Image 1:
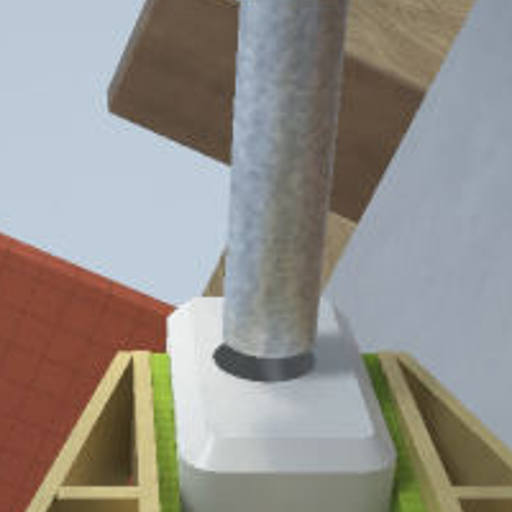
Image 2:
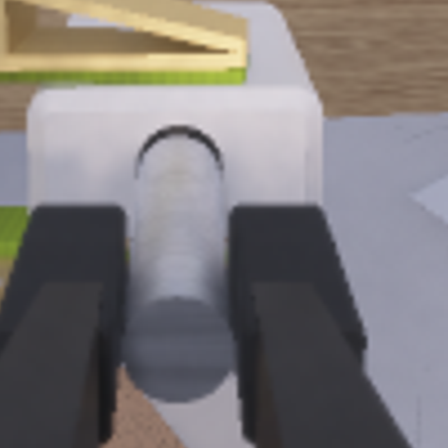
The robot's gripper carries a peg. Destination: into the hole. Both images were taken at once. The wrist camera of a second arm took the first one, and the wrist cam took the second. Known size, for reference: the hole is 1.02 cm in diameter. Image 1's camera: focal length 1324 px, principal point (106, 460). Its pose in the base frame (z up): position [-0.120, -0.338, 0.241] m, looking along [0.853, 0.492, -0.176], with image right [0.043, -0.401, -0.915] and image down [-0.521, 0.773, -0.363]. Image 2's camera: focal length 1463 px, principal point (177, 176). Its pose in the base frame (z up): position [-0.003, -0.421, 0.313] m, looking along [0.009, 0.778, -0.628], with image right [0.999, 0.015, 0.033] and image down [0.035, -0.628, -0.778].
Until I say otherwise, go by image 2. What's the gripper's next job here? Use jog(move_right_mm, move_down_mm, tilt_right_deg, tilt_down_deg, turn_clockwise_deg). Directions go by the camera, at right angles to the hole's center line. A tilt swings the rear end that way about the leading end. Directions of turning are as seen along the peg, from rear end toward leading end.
jog(0.1, -0.3, 0, 0, 0)
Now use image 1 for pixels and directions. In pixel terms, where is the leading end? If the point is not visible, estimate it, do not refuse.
(268, 336)
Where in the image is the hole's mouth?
(264, 358)
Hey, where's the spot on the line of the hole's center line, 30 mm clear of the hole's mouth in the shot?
(285, 51)
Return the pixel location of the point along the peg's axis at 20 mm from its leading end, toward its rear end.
(283, 137)
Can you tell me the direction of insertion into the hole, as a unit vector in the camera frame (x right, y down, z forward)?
[0.00, 0.85, 0.52]
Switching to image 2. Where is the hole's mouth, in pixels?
(179, 167)
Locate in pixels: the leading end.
(178, 175)
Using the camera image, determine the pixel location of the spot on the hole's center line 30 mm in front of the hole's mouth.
(179, 247)
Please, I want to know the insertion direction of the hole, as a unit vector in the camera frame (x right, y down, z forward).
[0.00, -0.26, 0.96]
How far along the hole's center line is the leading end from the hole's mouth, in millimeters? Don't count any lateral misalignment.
2.4 mm
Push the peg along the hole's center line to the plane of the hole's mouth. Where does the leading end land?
(178, 169)
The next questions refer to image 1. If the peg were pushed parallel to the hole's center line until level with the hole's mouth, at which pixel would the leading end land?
(266, 358)
